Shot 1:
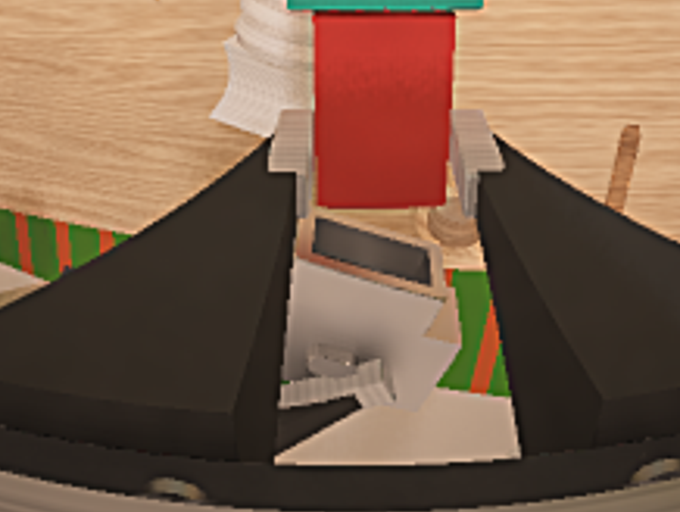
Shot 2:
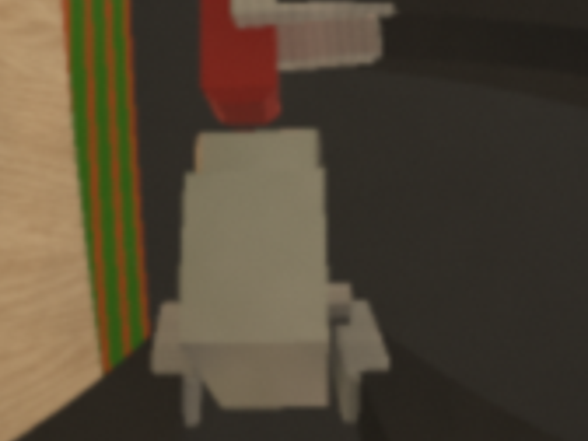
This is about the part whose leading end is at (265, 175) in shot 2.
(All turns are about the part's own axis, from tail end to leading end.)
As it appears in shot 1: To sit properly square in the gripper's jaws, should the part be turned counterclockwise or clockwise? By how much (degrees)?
6° counterclockwise
